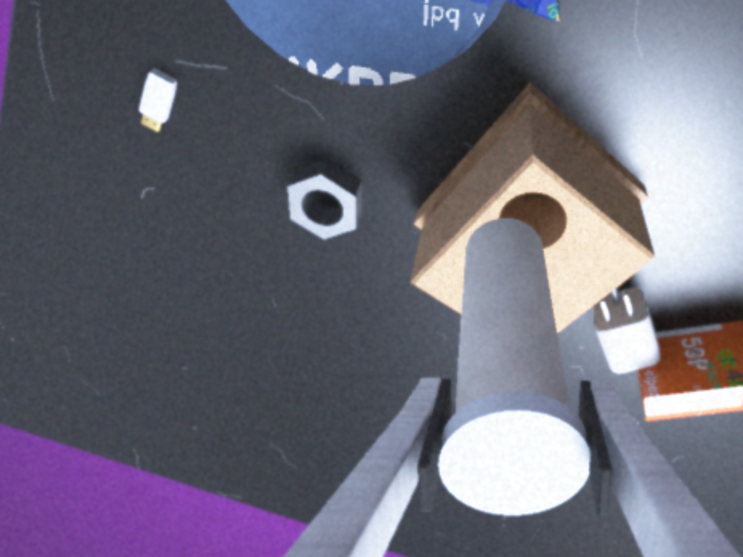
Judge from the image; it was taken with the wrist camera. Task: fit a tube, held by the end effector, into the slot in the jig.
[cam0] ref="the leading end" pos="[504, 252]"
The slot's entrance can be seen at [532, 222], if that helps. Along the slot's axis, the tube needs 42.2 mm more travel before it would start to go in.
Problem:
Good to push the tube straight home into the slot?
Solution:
No. Tilt the tube's tail end 3° left and 8° away from the camera, pivoting on its leading end. Shift the tube 10.4 mm right and 15.5 mm away from the camera. Then push it straight in.
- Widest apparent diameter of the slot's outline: 69 px
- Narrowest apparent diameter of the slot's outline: 58 px
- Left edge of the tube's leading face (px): [469, 253]
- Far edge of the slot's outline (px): [531, 250]
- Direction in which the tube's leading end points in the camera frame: [-0.02, -0.58, 0.81]
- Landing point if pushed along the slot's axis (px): [506, 189]
